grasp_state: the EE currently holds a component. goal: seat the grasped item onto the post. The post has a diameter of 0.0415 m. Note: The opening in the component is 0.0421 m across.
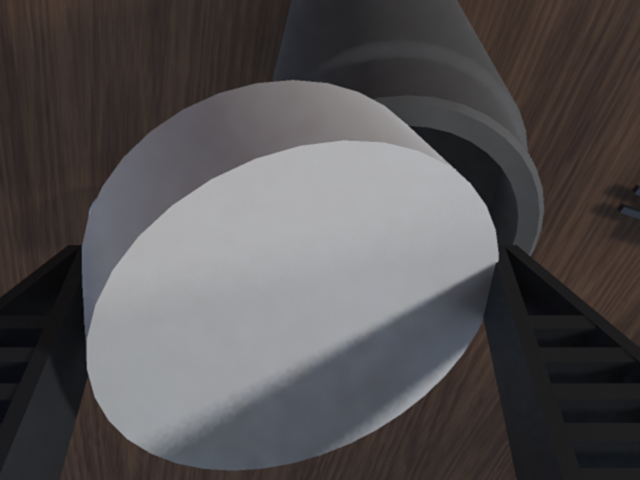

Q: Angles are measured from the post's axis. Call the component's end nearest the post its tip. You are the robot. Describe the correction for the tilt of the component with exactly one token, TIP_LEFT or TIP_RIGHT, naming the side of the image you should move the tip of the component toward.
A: TIP_RIGHT
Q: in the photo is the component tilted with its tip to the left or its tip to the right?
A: left
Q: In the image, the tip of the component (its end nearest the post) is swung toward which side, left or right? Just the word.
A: left
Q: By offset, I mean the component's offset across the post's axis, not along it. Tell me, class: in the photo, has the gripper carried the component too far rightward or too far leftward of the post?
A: It has carried it too far leftward.
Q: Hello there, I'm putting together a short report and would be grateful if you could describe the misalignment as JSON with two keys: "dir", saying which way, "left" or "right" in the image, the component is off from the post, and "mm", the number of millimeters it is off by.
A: {"dir": "left", "mm": 16.9}
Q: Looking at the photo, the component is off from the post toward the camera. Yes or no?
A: Yes
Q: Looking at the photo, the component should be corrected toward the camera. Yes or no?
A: No
